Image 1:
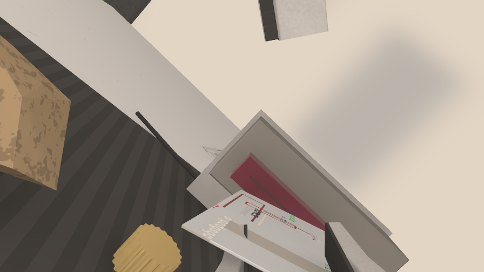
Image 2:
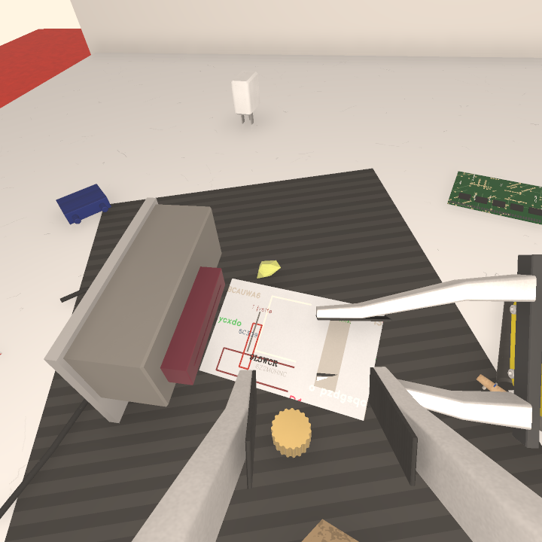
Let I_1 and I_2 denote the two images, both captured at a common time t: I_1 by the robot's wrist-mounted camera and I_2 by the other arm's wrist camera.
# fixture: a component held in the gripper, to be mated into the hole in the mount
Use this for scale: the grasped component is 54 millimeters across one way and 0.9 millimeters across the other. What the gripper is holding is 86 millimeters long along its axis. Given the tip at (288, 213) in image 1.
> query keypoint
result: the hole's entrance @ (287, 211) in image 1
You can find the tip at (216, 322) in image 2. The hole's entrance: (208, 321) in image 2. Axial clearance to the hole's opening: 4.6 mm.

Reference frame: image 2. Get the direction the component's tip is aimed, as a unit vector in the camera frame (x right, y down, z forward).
[-0.93, -0.19, 0.31]

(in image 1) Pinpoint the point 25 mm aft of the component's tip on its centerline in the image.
(285, 224)

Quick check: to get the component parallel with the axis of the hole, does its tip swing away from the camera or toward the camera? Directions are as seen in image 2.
Toward

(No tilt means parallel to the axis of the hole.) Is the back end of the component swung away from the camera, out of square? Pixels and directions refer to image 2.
No

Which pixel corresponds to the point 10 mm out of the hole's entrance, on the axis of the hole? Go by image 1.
(288, 218)

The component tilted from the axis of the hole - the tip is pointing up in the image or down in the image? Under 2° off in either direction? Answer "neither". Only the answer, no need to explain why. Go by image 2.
Up

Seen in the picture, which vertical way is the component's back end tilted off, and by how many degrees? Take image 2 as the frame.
Down, 8°

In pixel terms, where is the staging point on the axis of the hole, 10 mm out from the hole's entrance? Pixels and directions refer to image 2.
(225, 323)

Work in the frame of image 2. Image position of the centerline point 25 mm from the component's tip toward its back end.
(258, 333)

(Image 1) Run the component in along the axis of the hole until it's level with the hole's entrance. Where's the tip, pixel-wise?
(287, 211)

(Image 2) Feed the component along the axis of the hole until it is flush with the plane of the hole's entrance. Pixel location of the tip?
(208, 321)

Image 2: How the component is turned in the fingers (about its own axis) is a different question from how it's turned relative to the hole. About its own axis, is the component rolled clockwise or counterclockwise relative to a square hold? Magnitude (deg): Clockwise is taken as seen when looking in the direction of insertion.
26° clockwise

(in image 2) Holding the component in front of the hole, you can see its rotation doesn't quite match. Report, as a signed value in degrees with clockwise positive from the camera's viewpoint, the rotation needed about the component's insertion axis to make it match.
+19 degrees

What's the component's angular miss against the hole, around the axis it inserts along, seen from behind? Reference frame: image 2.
19 degrees counterclockwise

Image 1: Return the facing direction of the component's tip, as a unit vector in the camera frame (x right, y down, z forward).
[0.18, 0.05, 0.98]
